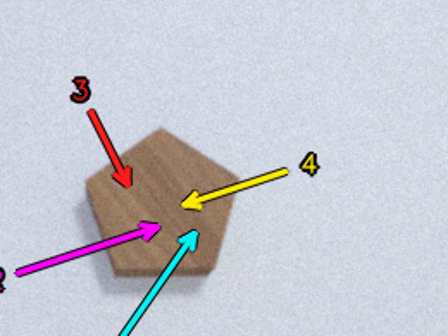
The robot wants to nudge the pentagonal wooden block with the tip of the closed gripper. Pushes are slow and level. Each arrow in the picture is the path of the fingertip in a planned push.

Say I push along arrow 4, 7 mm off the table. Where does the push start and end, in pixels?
From (285, 171) to (184, 204)

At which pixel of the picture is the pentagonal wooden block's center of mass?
(161, 209)

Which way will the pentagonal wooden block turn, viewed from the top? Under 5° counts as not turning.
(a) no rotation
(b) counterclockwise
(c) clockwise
a
